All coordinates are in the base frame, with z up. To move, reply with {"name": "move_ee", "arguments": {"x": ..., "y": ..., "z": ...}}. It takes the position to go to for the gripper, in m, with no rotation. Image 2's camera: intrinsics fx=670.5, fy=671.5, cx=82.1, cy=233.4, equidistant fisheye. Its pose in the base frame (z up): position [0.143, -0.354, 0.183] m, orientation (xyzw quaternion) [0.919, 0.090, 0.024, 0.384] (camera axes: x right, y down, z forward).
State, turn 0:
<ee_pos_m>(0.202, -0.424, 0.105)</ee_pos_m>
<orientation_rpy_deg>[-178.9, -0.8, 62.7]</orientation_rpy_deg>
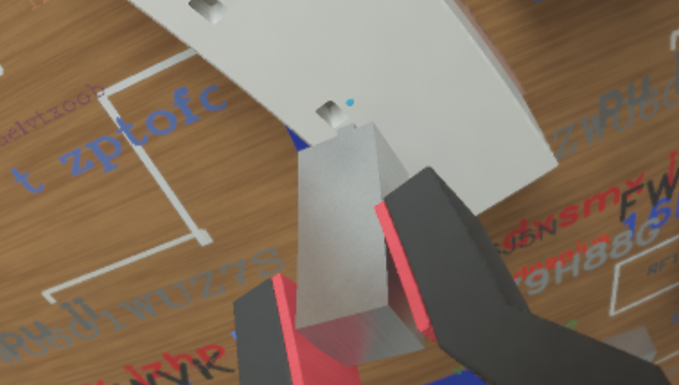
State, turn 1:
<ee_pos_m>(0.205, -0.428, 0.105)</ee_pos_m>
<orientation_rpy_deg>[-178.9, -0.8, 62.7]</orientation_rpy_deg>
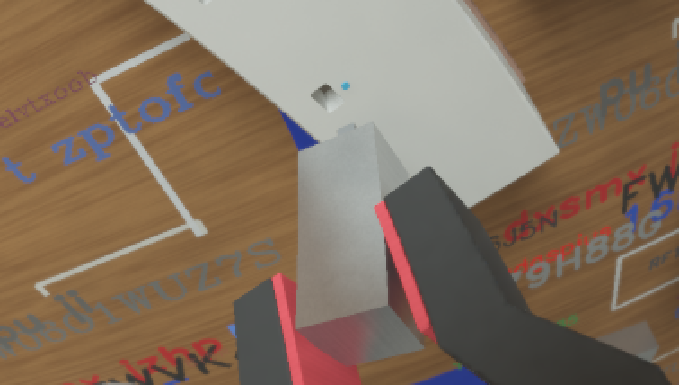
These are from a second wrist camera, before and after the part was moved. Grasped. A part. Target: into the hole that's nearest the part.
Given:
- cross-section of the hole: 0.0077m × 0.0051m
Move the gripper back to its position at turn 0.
{"name": "move_ee", "arguments": {"x": 0.202, "y": -0.424, "z": 0.105}}
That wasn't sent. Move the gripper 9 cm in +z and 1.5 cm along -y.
{"name": "move_ee", "arguments": {"x": 0.205, "y": -0.443, "z": 0.195}}
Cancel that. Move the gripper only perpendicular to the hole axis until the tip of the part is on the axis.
{"name": "move_ee", "arguments": {"x": 0.205, "y": -0.432, "z": 0.105}}
